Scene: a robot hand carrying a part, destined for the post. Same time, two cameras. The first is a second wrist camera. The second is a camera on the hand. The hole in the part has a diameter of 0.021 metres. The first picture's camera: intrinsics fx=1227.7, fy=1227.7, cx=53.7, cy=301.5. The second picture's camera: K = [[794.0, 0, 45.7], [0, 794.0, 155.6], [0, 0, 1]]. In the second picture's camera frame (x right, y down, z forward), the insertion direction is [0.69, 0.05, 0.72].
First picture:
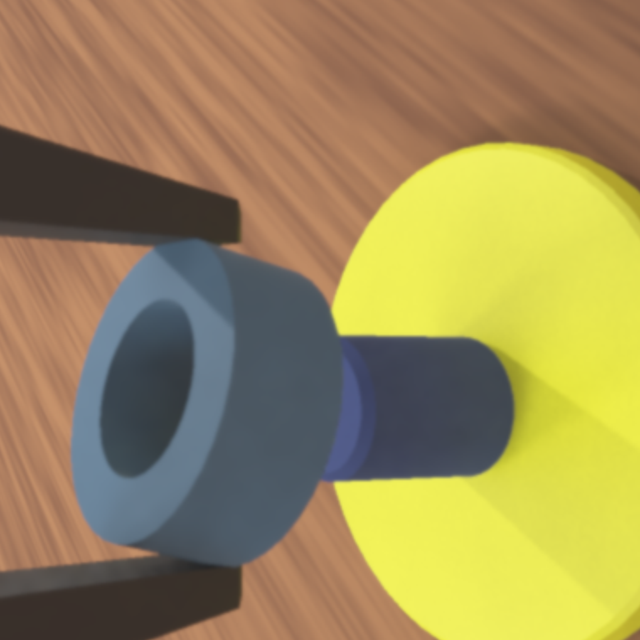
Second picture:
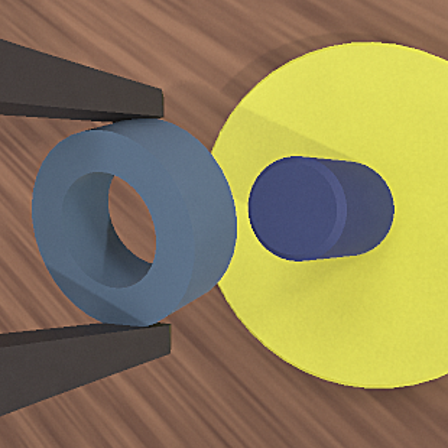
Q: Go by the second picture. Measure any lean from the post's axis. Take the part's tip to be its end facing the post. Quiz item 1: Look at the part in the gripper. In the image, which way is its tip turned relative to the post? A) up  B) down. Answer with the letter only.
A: A
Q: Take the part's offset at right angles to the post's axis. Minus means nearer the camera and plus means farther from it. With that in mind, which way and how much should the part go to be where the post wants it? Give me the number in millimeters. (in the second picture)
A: -16.8 mm
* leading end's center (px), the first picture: (247, 415)
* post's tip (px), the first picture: (320, 408)
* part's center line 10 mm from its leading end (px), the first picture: (175, 395)
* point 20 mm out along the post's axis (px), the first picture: (194, 409)
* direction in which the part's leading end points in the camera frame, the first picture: [0.89, 0.26, 0.38]
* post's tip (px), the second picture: (291, 208)
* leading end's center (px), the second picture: (152, 211)
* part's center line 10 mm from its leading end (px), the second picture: (120, 224)
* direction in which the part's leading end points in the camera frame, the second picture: [0.67, -0.19, 0.72]
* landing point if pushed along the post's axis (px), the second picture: (216, 210)
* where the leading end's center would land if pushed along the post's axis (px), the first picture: (400, 413)
